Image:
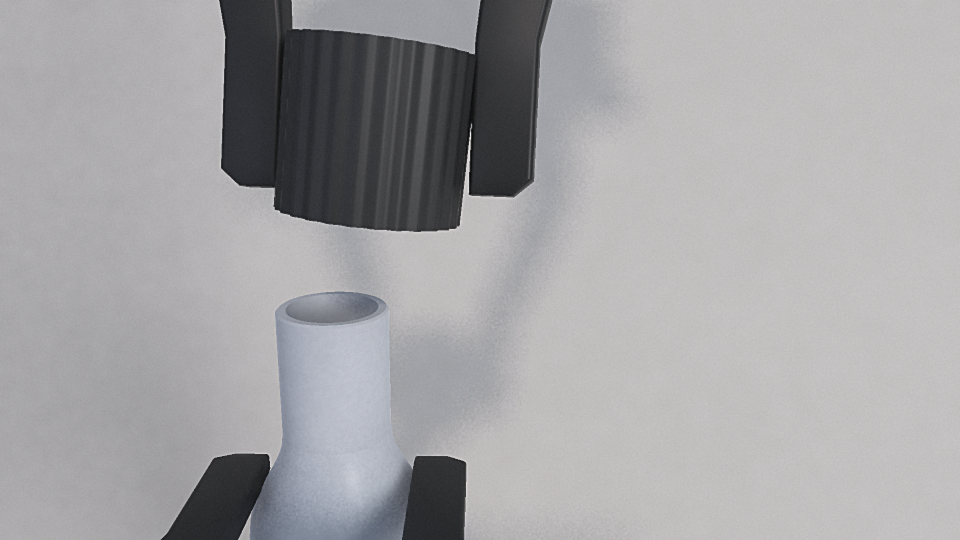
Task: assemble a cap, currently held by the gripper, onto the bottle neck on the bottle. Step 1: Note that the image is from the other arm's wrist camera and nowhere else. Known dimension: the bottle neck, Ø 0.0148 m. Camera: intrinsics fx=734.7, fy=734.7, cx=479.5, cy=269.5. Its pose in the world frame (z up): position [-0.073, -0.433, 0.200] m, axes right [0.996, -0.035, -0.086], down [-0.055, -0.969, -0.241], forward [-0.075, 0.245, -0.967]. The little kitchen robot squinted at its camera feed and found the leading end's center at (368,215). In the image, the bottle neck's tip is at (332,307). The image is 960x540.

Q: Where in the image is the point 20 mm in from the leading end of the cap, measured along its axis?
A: (383,47)
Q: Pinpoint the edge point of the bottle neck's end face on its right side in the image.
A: (388,305)
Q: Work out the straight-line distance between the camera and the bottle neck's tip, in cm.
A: 10.0 cm
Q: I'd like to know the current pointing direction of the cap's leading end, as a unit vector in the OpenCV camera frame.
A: [-0.12, 0.97, 0.19]
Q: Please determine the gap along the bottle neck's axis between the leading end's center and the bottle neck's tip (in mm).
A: 13.3 mm
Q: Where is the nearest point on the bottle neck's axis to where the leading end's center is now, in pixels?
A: (328,208)
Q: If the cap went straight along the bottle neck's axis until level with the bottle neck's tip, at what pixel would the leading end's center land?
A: (371,317)
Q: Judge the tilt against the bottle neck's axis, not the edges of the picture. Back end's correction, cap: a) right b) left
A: b
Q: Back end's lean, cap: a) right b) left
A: a
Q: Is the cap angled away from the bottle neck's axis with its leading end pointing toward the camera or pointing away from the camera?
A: toward
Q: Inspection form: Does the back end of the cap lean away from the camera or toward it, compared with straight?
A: The back end leans 3° away from the camera.
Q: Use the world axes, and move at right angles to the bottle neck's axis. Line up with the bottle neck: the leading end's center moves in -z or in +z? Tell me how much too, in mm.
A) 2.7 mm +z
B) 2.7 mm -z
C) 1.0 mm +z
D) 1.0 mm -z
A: B
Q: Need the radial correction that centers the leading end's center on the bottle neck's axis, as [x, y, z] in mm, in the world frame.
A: [-5.9, 2.1, -2.7]
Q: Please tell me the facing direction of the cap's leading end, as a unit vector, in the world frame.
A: [-0.18, -0.89, -0.41]
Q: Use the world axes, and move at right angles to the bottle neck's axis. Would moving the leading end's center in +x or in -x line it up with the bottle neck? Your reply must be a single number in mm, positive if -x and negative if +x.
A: 5.9
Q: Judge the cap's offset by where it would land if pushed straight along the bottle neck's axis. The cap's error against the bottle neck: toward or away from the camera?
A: Toward
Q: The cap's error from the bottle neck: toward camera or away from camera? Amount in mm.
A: Toward camera, 4.6 mm.
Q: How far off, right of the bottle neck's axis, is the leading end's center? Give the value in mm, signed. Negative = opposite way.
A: 4.9
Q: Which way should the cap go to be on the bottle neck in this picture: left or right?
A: left
